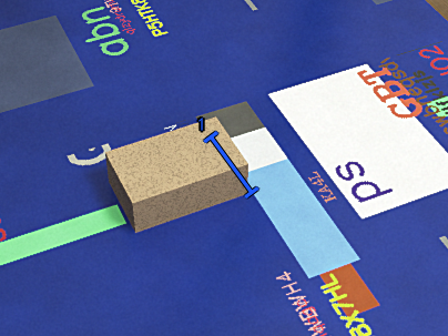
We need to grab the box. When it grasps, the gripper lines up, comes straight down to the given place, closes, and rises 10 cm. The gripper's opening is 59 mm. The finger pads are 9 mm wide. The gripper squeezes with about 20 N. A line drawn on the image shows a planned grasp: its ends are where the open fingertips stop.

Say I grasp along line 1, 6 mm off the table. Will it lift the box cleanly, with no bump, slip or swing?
Yes
